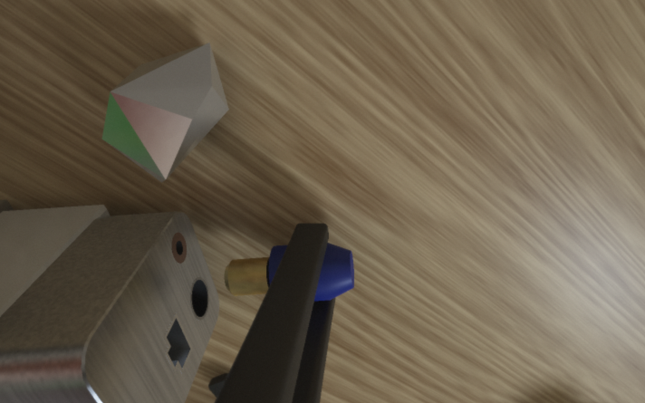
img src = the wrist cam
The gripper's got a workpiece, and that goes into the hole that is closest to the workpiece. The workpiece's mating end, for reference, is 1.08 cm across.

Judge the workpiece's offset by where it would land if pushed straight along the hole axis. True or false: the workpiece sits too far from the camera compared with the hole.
False
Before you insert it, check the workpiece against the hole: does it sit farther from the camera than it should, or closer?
Closer
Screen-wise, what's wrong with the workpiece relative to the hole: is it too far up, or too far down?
It's too far up on the screen.
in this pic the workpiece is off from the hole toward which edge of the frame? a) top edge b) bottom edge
a
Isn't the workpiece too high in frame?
Yes
